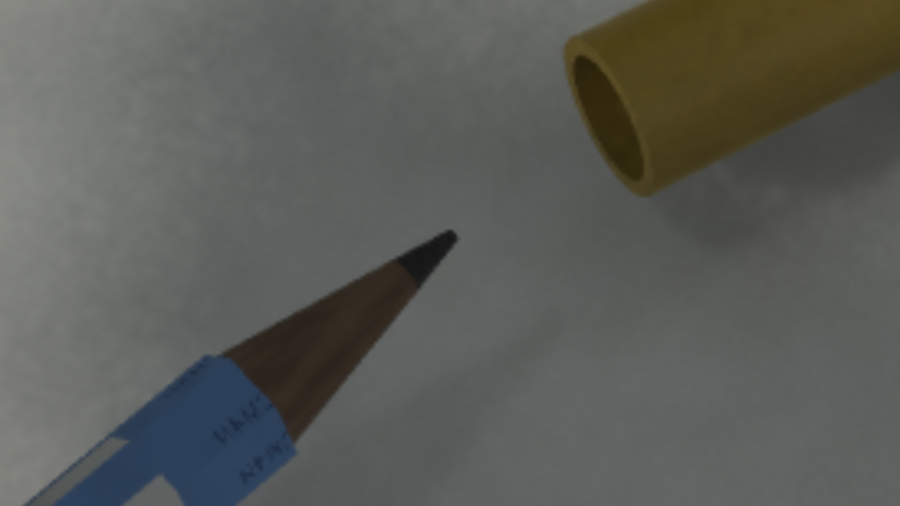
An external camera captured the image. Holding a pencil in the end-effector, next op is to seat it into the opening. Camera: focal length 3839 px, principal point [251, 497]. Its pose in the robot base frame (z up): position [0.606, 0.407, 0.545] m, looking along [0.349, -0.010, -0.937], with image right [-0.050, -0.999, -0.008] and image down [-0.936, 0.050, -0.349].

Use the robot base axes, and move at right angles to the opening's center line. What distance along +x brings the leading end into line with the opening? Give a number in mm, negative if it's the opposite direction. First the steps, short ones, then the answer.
Move toward the bottom of the picture ≈ -2.7 mm, along [-0.84, -0.40, -0.36]
Move to the far side ≈ 6.5 mm, along [0.32, 0.15, -0.93]
x: -2.7 × -0.84 + 6.5 × 0.32 = 4.3 mm
Answer: 4.3

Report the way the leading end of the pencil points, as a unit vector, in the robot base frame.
[0.63, -0.78, 0.00]

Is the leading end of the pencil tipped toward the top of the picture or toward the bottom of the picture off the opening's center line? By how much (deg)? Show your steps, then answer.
Leading end at [453, 234]
30 mm back along its center line: [158, 481]
If it were straight, that would be at [105, 409]
The difference has a component of 87.9 px toward the bottom of the picture
At about 13.38 px/mm, that's 87.9 / 13.38 = 6.6 mm
Its back end leans asin(6.6 / 30) = 13° that way, so its leading end points toward the top of the picture
Answer: up, 13 deg

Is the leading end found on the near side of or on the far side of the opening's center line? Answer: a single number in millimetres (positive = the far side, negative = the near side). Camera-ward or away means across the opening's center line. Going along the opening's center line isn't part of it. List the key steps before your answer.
Leading end at [453, 234], opening at [608, 117]
Gap along the axis ≈ 16.9 mm
Pushed straight in, it lands at [645, 138]
Its miss has a component of 24.0 px to the near side
Scale that way ≈ 3.7 px/mm
Offset = 24.0 / 3.7 = 6.5 mm
Answer: -6.5

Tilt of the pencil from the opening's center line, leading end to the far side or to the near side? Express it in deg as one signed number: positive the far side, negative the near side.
5

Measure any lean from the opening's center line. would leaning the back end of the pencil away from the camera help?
yes

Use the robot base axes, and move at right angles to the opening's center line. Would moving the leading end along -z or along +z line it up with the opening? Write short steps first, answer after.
Move toward the bottom of the picture ≈ -2.7 mm, along [-0.84, -0.40, -0.36]
Move to the far side ≈ 6.5 mm, along [0.32, 0.15, -0.93]
z: -2.7 × -0.36 + 6.5 × -0.93 = -5.1 mm
Answer: -z

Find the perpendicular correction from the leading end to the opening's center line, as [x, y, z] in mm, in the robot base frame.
[4.4, 2.1, -5.1]

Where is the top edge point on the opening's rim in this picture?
[577, 55]

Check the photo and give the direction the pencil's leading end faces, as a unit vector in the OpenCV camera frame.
[0.74, -0.63, 0.23]

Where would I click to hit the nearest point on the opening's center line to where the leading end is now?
[420, 211]
